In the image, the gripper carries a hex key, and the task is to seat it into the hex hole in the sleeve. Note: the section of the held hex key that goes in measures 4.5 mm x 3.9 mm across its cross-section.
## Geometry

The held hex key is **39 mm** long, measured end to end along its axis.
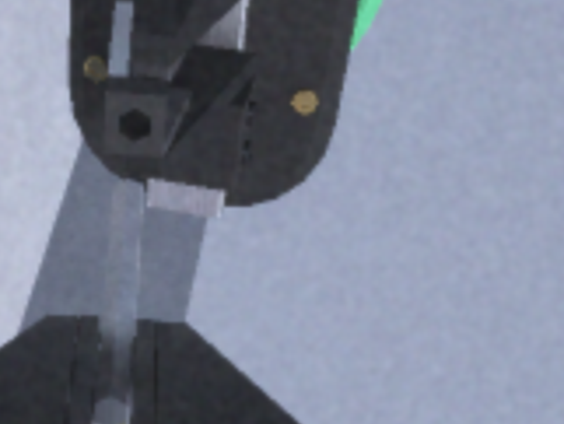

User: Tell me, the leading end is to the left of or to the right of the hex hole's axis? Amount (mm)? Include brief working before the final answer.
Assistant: Leading end at [129, 189], hex hole at [134, 125]
Gap along the axis ≈ 11.6 mm
Pushed straight in, it lands at [130, 151]
Its miss has a component of 2.5 px to the left
Scale that way ≈ 7.02 px/mm
Offset = 2.5 / 7.02 = 0.4 mm
=> left, 0.4 mm

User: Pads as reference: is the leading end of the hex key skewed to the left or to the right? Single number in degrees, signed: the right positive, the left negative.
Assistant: 1

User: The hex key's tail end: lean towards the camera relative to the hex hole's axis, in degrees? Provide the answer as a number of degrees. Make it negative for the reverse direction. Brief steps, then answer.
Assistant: If it were straight, the hex key would be seen about 27° from end-on
It's seen about 46° from end-on
Its tail end leans 46 - 27 = 19° further from the camera, so its leading end points nearer to the camera
=> -19

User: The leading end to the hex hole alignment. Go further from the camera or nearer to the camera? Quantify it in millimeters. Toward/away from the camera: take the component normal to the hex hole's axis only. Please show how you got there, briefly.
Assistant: Leading end at [129, 189], hex hole at [134, 125]
Gap along the axis ≈ 11.6 mm
Pushed straight in, it lands at [130, 151]
Its miss has a component of 26.3 px further from the camera
Scale that way ≈ 6.55 px/mm
Offset = 26.3 / 6.55 = 4.0 mm
=> nearer, 4.0 mm

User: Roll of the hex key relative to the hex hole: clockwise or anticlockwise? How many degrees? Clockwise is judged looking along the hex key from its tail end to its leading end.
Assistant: Unclear from this view: probably between 2° anticlockwise and 29° anticlockwise. I'd look again from closer, or from another side.

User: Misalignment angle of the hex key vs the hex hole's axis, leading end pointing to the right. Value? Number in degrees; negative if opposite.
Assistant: 1

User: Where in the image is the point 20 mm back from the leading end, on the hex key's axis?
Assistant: [120, 306]

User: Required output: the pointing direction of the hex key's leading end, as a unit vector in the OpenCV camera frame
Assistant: [0.02, -0.83, 0.56]

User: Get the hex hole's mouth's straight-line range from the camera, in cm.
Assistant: 14.9 cm
